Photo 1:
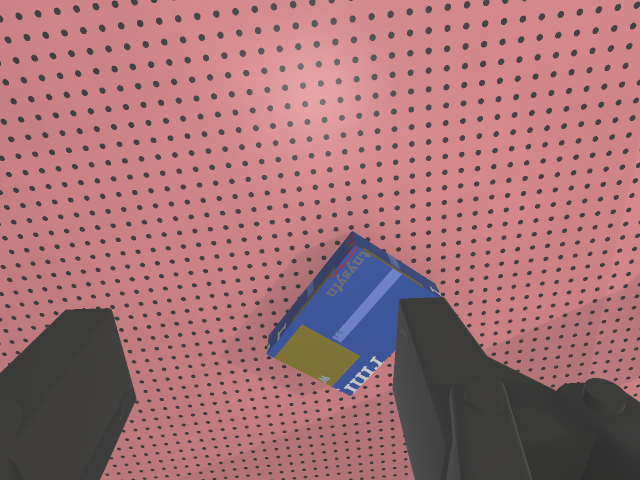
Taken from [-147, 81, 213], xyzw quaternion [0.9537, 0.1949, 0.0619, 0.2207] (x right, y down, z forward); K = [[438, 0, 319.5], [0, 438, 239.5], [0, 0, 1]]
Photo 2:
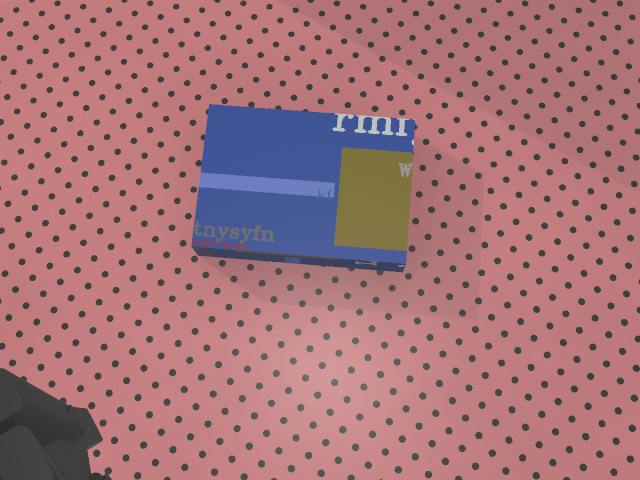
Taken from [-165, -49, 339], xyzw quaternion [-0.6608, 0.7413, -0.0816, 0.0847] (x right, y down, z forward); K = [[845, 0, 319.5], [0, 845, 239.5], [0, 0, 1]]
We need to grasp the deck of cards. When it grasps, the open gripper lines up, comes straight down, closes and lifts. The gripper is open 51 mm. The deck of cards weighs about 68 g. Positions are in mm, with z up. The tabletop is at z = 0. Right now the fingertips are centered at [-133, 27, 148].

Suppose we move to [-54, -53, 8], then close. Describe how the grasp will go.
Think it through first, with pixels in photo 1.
Open fingertips: [319, 330] and [406, 327]
Their height above the table: 8 mm
Way in: a finger hits the deck of cards at [306, 356].
Answer: A finger hits the deck of cards on the way in.
